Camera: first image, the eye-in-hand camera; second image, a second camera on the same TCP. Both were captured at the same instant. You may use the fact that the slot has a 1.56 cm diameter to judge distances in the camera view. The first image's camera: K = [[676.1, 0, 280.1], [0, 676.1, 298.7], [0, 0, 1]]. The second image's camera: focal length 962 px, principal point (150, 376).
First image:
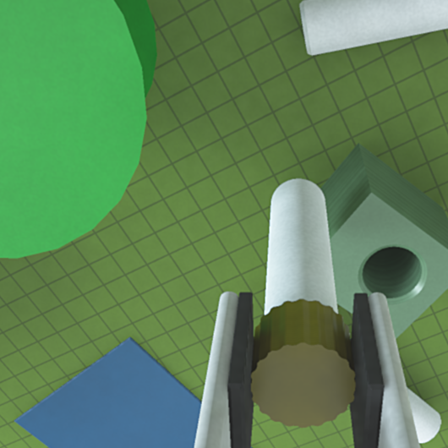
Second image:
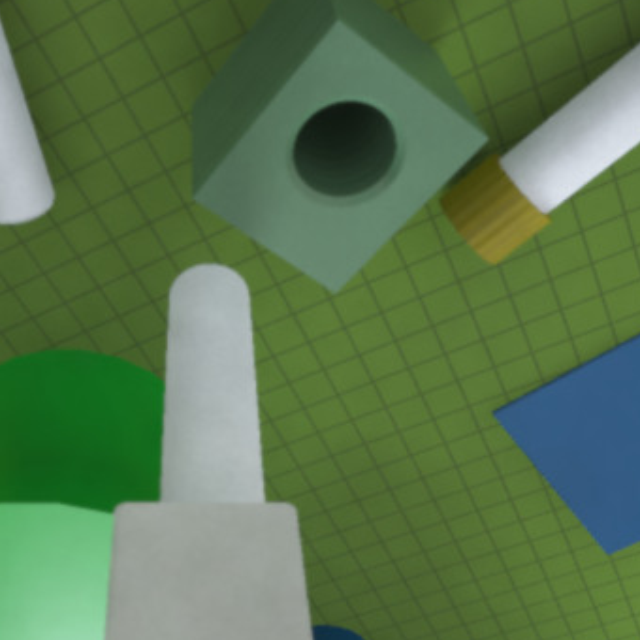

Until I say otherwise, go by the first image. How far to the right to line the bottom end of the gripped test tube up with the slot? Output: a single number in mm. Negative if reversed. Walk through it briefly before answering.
Tip at (298, 202), slot at (392, 275)
Gap along the axis ≈ 0.2 mm
Pushed straight in, it lands at (298, 202)
Its miss has a component of 81.9 px to the left
Scale that way ≈ 3.97 px/mm
Offset = 81.9 / 3.97 = 20.6 mm
Final answer: 20.6

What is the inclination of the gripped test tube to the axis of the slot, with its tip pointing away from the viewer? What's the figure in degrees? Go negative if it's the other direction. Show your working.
If it were straight, the gripped test tube would be seen about 23° from end-on
It's seen about 23° from end-on
Its tail end leans 23 - 23 = 0°
Final answer: 0

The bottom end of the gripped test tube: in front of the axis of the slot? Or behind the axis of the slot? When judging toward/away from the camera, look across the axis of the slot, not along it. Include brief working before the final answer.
The first image: tip at (298, 202), slot at (392, 275)
The second image: tip at (209, 295), slot at (345, 153)
Let g be the gap along the axis, d the offset away from the first image's camera, and s the offset to the right in the first image
s ≈ -20.6 mm
In the first image it looks -23.0 mm out along the axis: 0.51 g + 0.86 d + 0.1 s = -23.0
In the second image it looks -27.7 mm across the axis (right is positive): 0.99 d + 0.16 s = -27.7
Solving: g = 0.5 mm, d = -24.7 mm
Final answer: in front
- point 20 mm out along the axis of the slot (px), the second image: (364, 217)
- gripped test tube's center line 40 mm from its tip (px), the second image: (211, 457)
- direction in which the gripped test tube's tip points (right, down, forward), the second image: [0.04, -0.61, 0.79]
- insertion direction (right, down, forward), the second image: [0.03, -0.61, 0.79]
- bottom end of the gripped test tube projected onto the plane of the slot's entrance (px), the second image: (209, 294)

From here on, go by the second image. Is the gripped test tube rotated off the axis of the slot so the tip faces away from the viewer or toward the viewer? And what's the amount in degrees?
0°
